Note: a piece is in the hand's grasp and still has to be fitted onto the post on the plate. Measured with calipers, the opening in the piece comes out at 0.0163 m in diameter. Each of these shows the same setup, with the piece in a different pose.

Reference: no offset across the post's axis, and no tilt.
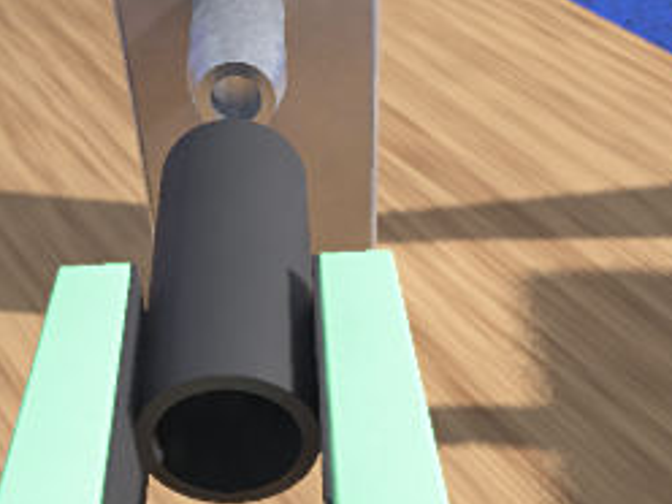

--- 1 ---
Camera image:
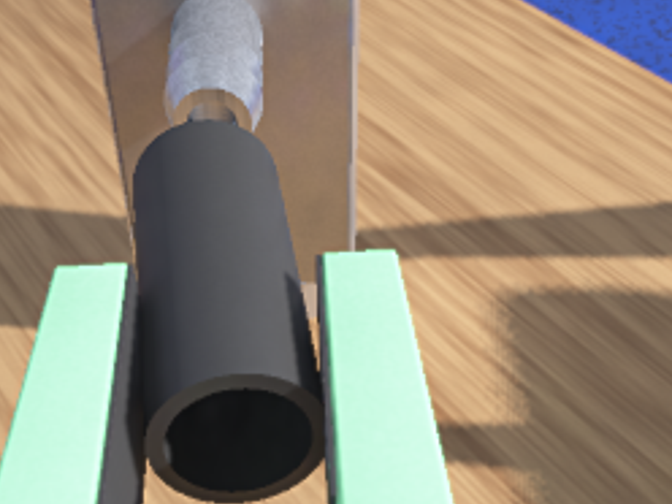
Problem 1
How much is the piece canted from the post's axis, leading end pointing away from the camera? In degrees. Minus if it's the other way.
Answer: 0.6
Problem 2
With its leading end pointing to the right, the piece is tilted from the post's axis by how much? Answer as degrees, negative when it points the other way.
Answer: -5.9
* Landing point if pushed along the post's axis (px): [210, 104]
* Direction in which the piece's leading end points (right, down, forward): [-0.12, -0.75, 0.66]
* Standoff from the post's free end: 22.0 mm
